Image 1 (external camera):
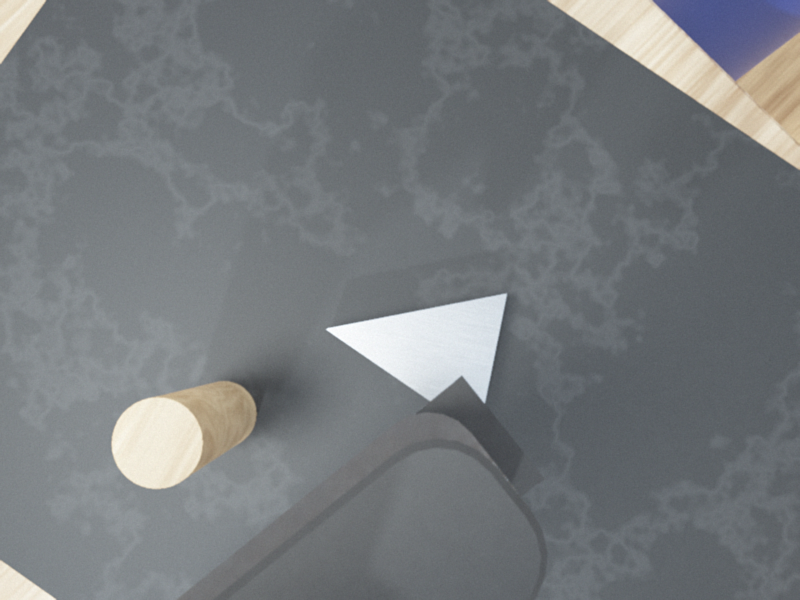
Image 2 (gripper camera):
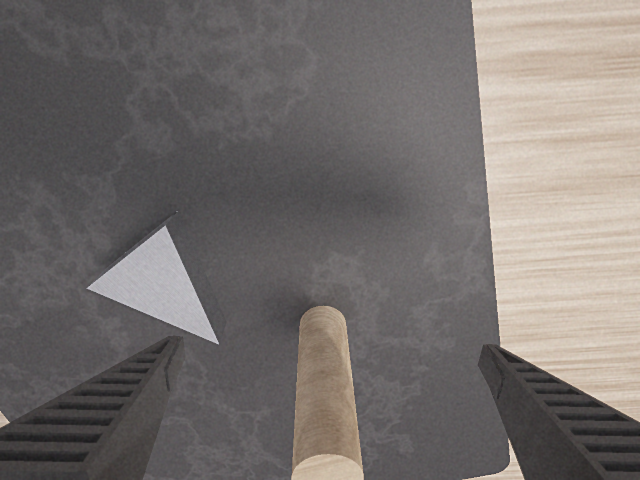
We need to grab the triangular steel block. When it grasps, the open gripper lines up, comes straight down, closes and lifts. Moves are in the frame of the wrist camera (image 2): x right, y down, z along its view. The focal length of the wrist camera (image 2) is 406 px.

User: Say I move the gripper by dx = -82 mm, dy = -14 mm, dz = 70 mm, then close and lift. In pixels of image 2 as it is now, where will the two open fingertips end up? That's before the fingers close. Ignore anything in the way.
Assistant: [68, 282] and [266, 288]

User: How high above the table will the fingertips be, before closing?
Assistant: 15 mm

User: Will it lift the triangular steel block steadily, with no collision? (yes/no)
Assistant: yes

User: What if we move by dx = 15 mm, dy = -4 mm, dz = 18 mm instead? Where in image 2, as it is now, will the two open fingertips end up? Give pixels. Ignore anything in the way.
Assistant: [241, 322] and [501, 330]

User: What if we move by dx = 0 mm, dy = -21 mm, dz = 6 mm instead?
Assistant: [190, 283] and [472, 291]
